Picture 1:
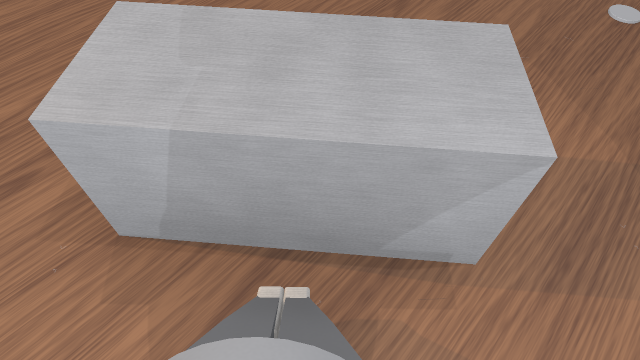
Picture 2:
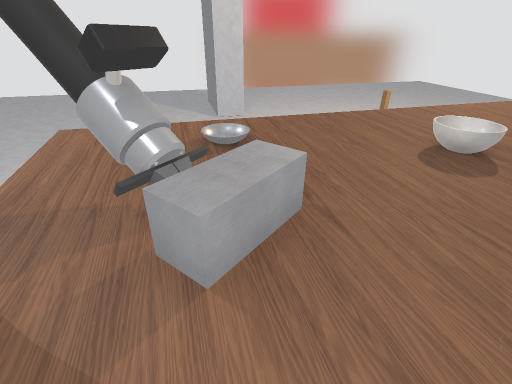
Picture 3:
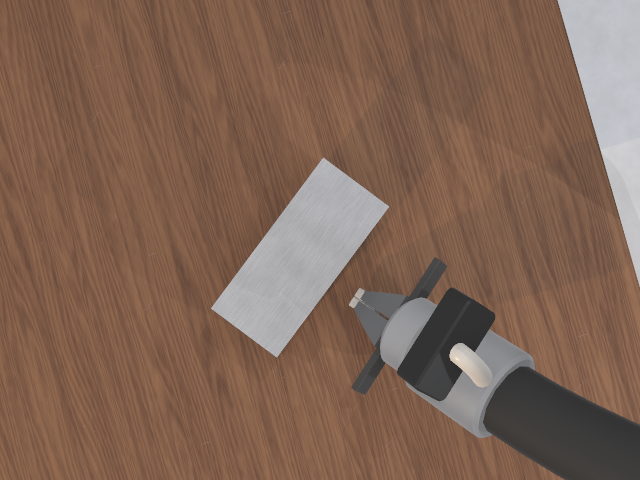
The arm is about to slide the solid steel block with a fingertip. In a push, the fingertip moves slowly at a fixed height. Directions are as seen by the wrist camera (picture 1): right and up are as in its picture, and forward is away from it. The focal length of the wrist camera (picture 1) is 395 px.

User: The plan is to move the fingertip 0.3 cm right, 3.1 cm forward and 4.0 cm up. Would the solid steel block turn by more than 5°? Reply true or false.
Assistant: false

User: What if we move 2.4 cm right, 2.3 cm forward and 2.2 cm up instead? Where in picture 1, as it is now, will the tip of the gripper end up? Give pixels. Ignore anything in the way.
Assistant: (349, 225)
